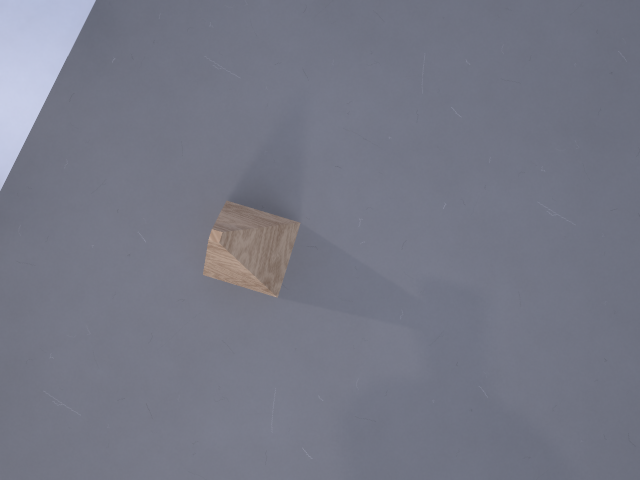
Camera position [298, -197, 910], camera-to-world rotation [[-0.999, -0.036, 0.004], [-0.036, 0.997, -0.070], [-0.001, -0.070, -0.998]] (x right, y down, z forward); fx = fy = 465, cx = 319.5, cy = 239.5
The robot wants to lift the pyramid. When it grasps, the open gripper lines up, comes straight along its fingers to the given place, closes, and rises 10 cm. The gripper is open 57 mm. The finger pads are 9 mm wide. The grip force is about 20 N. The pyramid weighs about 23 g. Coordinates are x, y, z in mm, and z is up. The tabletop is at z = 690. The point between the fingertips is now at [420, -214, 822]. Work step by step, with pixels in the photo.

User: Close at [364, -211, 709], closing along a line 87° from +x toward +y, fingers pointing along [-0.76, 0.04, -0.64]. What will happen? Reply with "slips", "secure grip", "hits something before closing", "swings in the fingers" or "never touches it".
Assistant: Open fingertips: [163, 298] and [177, 169]
Their height above the table: 19 mm
Way in: clear.
Between the pads: nothing. They close 15 mm short of it.
Answer: never touches it
